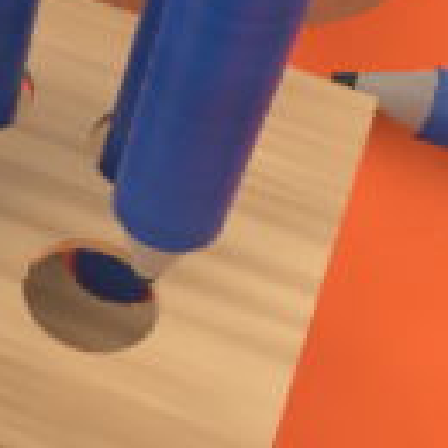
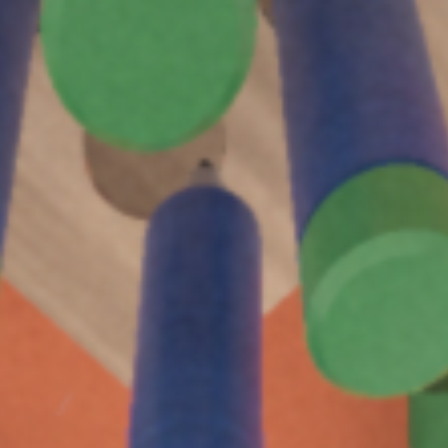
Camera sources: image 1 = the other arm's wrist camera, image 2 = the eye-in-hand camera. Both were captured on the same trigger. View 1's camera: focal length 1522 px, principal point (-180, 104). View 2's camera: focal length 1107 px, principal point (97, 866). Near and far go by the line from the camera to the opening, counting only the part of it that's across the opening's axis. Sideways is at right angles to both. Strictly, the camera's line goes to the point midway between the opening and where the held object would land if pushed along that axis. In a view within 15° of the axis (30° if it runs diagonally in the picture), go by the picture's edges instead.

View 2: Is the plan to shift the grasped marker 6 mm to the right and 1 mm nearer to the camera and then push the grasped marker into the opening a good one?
No. That move goes the wrong way. Move the grasped marker 6 mm to the left and 1 mm nearer to the camera. Then slide it straight in.
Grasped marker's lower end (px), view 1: (142, 283)
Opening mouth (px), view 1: (91, 294)
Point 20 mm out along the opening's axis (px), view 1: (125, 181)
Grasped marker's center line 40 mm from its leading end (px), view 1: (223, 43)
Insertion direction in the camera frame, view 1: [-0.04, 0.67, 0.74]
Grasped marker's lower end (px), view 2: (205, 164)
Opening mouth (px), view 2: (154, 147)
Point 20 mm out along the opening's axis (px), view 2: (151, 253)
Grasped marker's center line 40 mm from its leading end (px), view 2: (196, 412)
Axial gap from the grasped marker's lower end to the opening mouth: 1 mm
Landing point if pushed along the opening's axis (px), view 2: (205, 158)
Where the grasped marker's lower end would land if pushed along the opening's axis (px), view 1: (140, 290)
